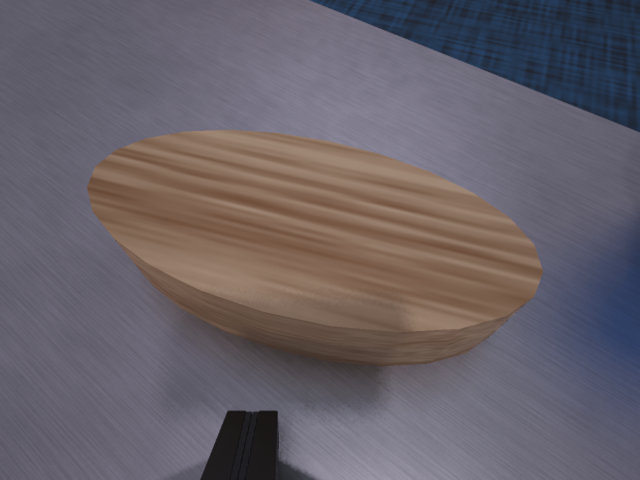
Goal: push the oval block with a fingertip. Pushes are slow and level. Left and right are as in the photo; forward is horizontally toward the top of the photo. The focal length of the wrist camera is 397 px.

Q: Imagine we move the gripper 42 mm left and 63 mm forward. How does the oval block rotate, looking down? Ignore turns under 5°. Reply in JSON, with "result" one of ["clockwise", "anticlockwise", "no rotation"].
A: {"result": "clockwise"}

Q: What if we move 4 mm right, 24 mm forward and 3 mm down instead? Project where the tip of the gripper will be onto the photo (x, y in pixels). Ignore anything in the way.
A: (272, 349)

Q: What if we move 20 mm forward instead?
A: (258, 360)
